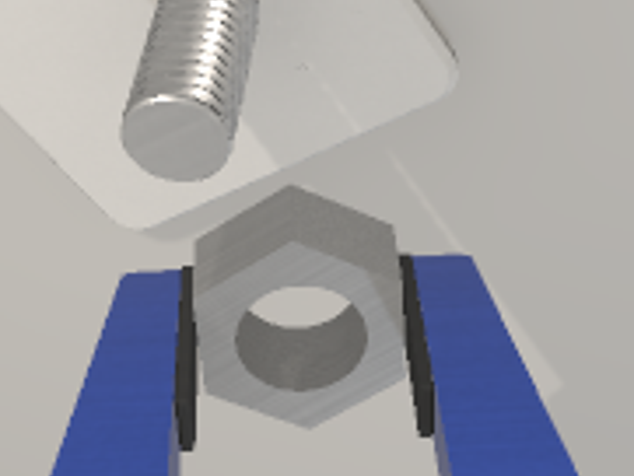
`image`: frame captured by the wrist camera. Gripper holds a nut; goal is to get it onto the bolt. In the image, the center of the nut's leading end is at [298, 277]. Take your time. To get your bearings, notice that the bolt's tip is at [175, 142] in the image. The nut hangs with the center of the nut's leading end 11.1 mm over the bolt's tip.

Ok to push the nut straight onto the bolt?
Not yet. Swing the nut's rear end 6.0 deg left and 12.4 deg farther from the camera, pivoting on its leading end. Move the nut 12.4 mm left and 1.9 mm closer to the camera. Then push it straight on.
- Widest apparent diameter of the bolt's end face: 112 px
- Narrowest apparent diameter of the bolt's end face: 83 px
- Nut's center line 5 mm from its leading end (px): [300, 313]
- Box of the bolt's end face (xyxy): [119, 98, 230, 183]
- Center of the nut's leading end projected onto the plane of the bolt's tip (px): [311, 187]
